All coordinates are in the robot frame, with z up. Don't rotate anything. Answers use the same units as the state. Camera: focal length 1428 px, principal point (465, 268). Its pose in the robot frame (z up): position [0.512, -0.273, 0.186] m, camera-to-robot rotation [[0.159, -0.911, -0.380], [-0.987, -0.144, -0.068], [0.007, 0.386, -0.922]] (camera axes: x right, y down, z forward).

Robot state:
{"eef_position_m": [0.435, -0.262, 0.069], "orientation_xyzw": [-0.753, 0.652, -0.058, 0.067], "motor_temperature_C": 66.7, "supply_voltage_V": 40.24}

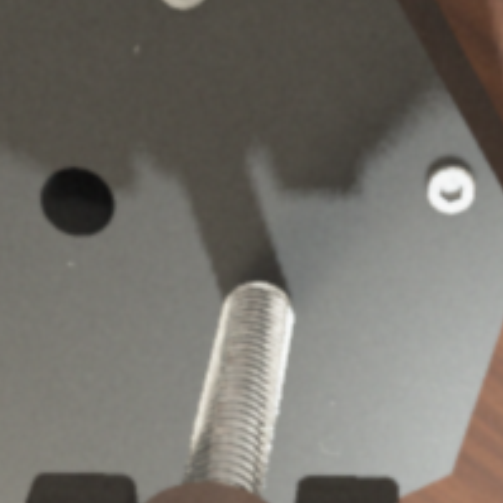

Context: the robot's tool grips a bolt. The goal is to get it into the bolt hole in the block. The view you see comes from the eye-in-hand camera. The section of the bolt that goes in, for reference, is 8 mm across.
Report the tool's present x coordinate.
0.435 m
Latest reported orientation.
[-0.753, 0.652, -0.058, 0.067]
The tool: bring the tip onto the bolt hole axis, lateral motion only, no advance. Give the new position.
[0.445, -0.240, 0.069]
